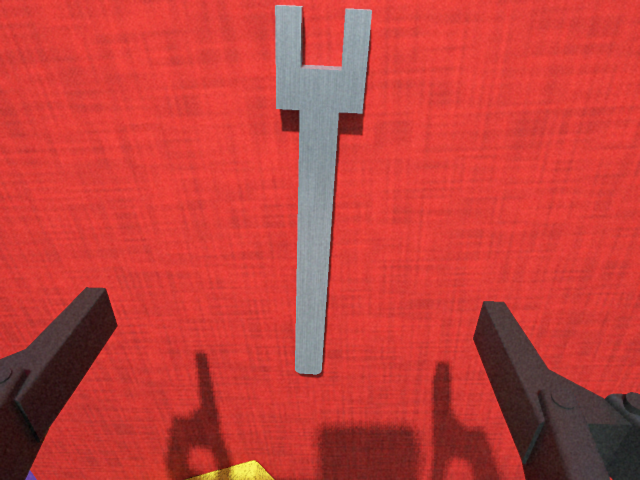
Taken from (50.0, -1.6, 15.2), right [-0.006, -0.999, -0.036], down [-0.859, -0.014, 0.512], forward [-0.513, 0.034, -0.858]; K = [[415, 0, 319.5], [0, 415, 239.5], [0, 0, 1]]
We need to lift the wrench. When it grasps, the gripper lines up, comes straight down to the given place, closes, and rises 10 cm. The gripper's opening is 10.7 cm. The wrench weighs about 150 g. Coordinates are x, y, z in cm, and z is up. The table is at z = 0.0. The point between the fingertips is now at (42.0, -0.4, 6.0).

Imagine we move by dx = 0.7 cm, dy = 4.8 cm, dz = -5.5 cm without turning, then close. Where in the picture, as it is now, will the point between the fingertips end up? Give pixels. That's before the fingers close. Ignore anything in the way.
(184, 208)

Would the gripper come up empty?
Yes.
